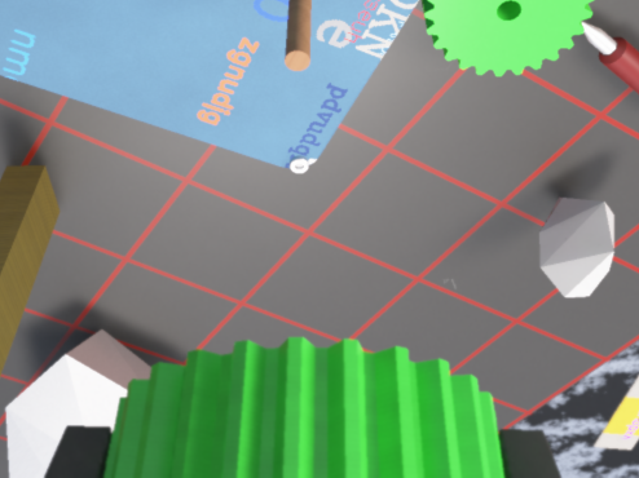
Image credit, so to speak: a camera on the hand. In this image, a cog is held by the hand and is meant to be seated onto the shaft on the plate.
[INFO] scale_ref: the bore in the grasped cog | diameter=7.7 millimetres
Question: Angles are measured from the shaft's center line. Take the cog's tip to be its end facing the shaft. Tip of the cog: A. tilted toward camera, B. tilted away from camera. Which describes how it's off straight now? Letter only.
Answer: A
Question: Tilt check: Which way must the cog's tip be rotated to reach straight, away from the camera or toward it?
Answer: The tip must be rotated 9° away from the camera.
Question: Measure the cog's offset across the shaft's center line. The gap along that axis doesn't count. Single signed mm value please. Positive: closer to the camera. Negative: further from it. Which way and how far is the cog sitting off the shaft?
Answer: 4.8
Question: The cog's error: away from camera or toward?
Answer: Toward the camera.
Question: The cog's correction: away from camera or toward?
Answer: Away from the camera.
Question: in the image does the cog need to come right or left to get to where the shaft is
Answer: left
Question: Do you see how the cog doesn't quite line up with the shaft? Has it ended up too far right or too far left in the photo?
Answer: It's ended up too far right.
